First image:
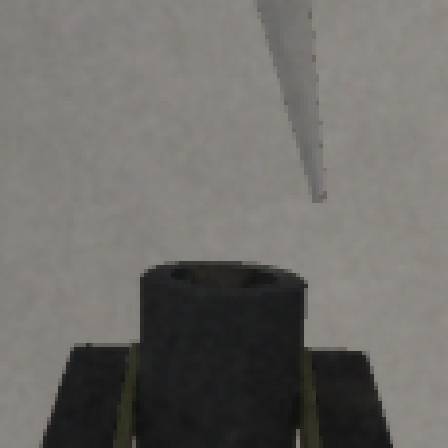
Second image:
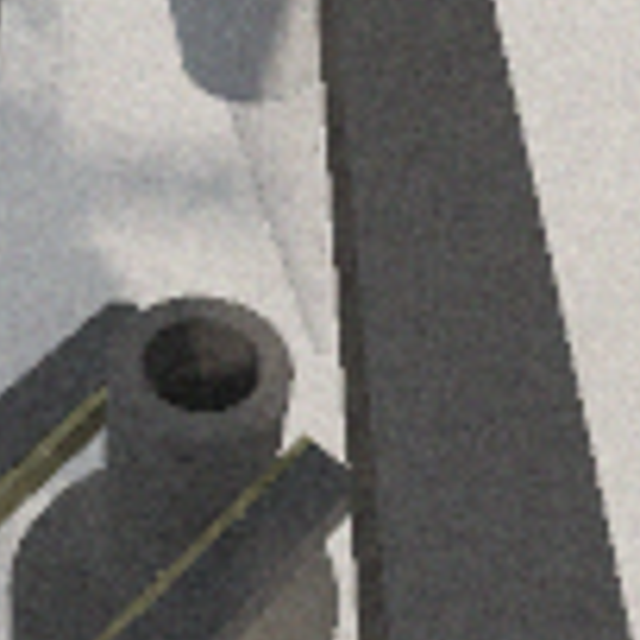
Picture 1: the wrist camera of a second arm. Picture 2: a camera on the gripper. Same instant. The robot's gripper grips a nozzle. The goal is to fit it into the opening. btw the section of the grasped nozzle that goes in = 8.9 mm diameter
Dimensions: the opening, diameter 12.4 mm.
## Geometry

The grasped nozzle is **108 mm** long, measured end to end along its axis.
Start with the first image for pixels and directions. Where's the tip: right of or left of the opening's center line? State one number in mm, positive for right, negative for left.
10.6

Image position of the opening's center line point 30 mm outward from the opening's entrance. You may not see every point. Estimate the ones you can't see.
[237, 14]

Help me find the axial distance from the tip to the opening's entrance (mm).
8.8 mm

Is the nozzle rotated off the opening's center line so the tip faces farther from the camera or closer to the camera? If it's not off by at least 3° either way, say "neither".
farther

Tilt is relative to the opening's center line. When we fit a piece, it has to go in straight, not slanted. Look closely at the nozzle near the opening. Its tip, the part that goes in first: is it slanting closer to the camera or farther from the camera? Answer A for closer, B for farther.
B

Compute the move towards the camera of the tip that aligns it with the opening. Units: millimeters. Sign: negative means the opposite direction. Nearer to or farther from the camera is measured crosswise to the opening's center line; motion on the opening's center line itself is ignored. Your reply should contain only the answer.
5.5

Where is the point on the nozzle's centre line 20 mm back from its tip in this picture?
[289, 33]

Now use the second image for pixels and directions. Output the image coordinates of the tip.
[322, 348]

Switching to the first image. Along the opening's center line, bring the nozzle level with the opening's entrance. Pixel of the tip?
[315, 271]

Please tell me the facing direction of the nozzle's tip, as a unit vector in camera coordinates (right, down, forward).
[0.19, 0.92, 0.35]

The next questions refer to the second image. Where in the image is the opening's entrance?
[202, 364]

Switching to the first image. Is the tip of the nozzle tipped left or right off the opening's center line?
right

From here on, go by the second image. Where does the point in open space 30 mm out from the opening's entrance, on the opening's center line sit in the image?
[224, 175]

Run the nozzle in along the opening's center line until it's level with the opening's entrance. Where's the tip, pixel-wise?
[312, 398]

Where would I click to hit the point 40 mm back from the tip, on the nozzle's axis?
[261, 41]

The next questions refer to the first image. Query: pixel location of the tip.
[319, 199]

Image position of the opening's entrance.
[224, 275]

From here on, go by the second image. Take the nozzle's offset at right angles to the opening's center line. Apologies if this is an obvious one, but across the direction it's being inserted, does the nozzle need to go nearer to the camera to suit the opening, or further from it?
further

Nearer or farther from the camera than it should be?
nearer

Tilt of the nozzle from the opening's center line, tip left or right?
right

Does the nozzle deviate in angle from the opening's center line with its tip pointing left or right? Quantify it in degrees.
right, 14°
